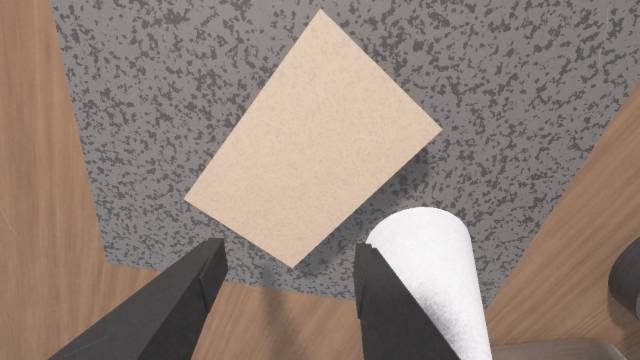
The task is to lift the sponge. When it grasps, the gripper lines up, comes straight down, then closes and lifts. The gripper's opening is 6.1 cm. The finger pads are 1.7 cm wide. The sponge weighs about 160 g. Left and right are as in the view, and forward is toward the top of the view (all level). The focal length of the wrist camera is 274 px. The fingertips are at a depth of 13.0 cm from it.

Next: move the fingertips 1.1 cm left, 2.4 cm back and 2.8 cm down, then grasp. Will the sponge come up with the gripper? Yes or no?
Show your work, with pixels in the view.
Open fingertips: [230, 253] and [330, 257]
Their height above the table: 1.3 cm
Way in: clear.
The fingers overlap it by 1.6 cm from their tips.
They meet a corner or a slope.
That's too steep for friction to hold.
Answer: No

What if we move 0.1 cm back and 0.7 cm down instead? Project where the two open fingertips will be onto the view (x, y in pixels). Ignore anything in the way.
[231, 247] and [352, 251]

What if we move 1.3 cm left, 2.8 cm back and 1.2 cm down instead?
[218, 278] and [327, 283]

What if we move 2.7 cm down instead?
[242, 221] and [350, 225]

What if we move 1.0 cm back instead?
[229, 270] and [353, 275]

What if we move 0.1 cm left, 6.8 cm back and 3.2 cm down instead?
[255, 300] and [343, 303]

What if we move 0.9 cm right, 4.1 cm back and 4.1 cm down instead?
[269, 260] and [359, 264]
